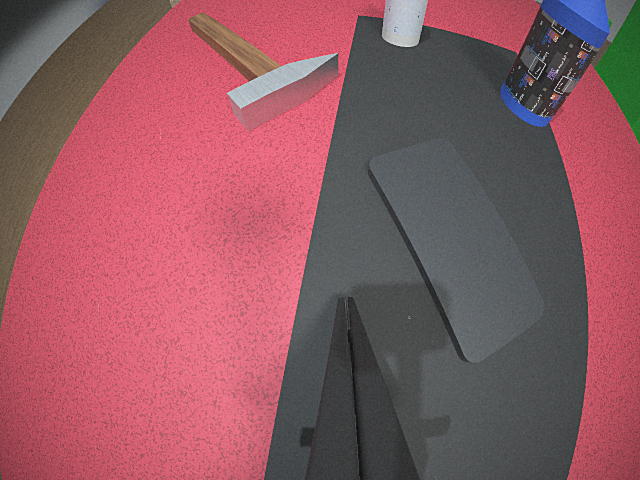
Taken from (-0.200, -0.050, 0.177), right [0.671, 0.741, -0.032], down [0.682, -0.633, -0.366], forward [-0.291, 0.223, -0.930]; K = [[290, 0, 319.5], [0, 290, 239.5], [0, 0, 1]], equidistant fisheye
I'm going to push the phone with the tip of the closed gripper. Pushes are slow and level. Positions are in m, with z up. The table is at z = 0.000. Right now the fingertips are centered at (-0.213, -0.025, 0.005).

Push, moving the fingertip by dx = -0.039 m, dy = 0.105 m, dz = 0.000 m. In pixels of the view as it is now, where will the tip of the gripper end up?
(409, 165)

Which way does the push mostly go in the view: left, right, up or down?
up

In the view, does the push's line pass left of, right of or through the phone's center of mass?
Left of it

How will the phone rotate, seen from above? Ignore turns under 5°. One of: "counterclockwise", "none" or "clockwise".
clockwise

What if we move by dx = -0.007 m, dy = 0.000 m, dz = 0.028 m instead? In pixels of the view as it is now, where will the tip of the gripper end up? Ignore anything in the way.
(339, 284)

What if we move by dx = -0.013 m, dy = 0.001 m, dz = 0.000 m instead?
(330, 286)

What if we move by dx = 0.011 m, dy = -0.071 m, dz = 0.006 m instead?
(264, 396)

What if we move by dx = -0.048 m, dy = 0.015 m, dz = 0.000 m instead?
(310, 231)

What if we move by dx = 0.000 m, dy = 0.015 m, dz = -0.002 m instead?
(362, 287)
